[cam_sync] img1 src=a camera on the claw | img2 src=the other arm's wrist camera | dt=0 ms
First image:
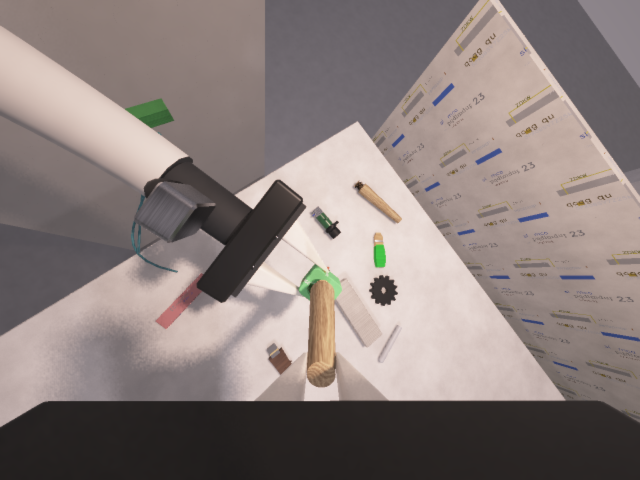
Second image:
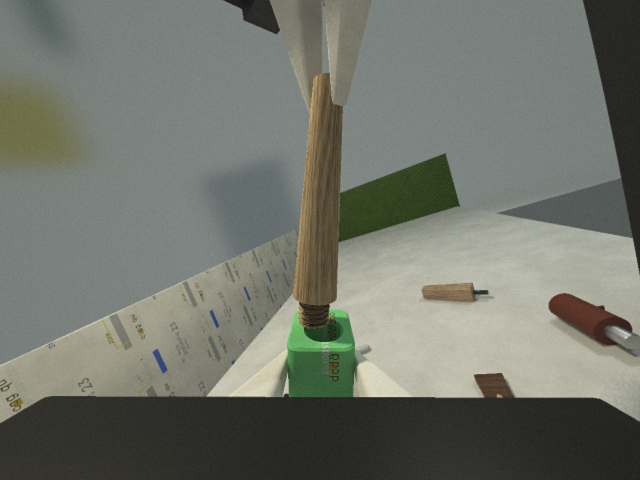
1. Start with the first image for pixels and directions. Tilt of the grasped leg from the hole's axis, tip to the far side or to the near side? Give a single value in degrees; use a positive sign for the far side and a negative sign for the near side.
-4.4

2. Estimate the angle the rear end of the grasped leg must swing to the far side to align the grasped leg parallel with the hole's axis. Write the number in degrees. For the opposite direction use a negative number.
-4.4

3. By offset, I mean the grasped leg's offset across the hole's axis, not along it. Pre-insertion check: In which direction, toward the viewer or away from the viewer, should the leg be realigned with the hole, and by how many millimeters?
Away from the viewer, 2.7 mm

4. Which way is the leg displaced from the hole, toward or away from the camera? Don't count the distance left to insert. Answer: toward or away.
toward

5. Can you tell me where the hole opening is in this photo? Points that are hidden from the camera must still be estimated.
[317, 288]

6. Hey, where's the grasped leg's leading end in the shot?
[322, 287]

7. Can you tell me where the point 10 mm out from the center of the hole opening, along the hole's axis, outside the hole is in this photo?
[316, 292]

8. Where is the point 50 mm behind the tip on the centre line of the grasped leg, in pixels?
[322, 311]

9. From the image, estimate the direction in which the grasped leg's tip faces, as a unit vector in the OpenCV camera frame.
[0.02, -0.14, 0.99]

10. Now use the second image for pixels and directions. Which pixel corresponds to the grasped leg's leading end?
[313, 321]

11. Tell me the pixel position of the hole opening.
[323, 329]

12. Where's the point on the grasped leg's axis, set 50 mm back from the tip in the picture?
[319, 223]

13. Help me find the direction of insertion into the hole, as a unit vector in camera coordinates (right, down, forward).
[0.00, 0.98, 0.19]

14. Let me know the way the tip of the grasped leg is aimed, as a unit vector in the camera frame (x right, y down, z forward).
[-0.06, 0.99, 0.14]

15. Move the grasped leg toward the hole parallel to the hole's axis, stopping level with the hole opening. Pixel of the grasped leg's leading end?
[313, 326]

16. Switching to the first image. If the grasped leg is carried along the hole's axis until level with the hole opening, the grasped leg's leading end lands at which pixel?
[322, 286]
